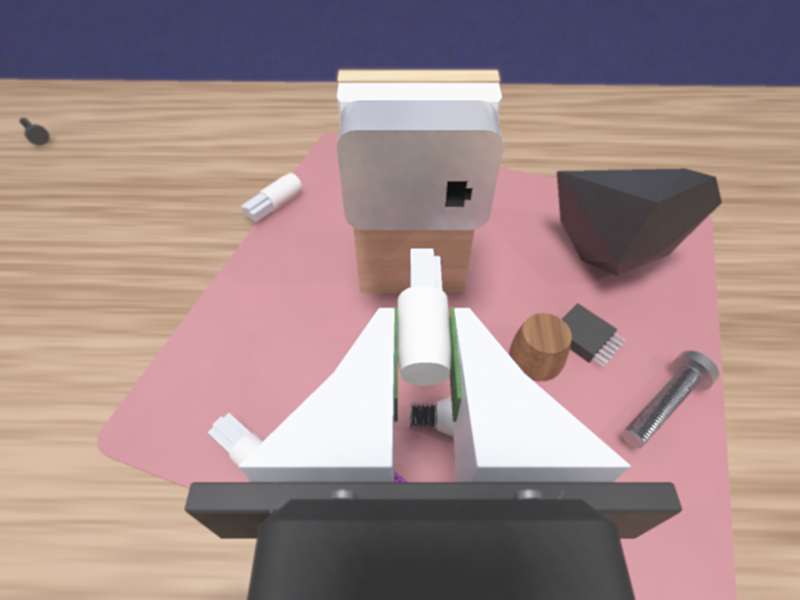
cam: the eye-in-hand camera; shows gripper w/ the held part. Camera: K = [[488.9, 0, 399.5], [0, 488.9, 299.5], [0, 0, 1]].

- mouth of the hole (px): (455, 194)
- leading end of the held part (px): (421, 261)
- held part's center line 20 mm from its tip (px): (423, 313)
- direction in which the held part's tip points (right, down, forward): [0.00, -0.79, 0.61]
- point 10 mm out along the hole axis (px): (457, 212)
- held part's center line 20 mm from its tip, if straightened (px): (423, 313)
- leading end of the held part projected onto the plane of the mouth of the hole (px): (418, 180)
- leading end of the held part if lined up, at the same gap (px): (464, 274)
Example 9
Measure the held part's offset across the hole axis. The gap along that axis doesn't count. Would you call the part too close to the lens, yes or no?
Yes
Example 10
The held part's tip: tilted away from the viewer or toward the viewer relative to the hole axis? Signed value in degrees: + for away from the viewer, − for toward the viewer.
0
